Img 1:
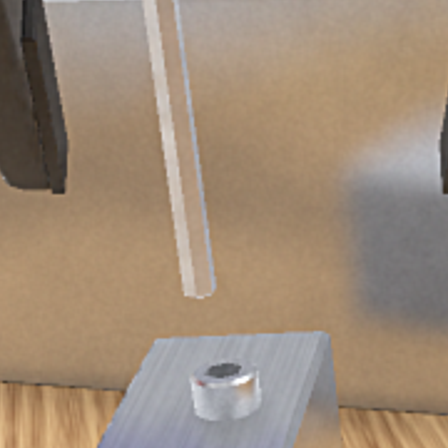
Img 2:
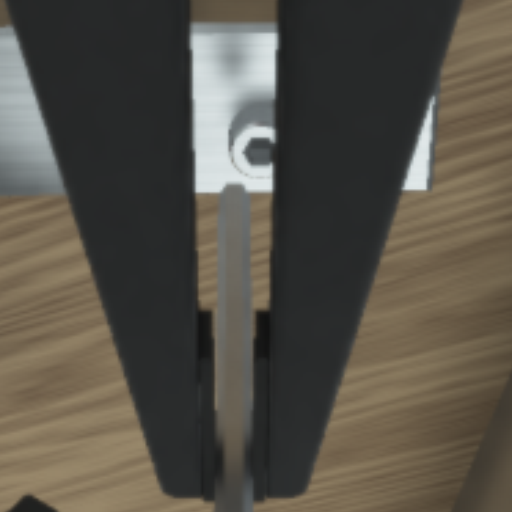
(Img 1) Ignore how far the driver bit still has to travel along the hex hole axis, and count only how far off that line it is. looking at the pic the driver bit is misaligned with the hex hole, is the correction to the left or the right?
to the right
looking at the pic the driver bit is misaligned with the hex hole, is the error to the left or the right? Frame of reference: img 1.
to the left
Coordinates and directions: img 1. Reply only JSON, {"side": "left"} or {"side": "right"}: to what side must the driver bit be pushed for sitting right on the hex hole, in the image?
{"side": "right"}
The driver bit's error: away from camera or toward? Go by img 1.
Toward the camera.
